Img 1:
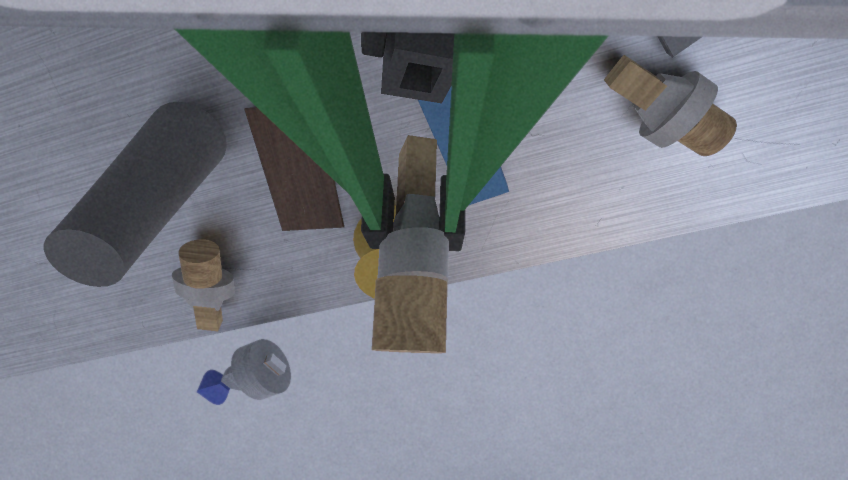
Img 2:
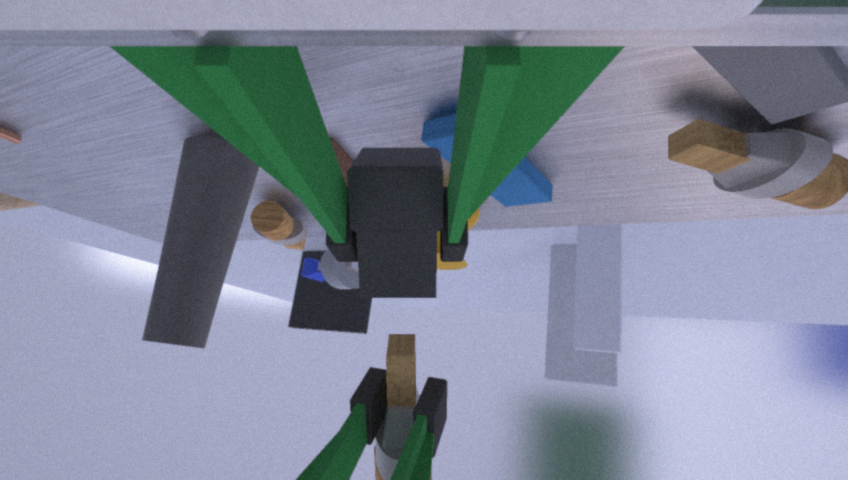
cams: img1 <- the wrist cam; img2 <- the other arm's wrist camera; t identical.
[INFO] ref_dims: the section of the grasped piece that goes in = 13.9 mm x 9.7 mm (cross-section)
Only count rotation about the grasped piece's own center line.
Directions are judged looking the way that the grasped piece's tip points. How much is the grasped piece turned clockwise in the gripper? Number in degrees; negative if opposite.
15
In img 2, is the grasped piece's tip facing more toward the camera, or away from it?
Toward
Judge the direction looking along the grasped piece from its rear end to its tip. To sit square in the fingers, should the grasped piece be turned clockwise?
No
